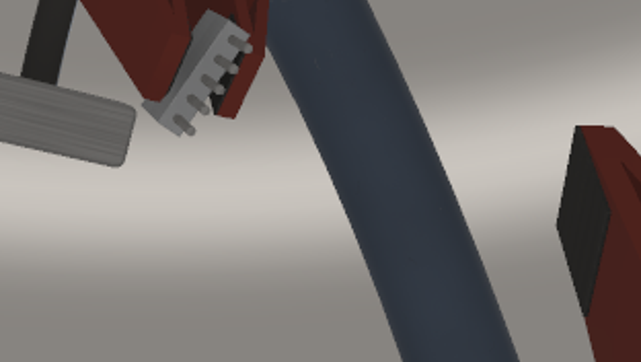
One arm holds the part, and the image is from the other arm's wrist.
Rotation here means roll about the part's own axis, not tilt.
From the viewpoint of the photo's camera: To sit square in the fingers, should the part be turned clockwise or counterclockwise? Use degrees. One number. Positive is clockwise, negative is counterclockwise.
-20
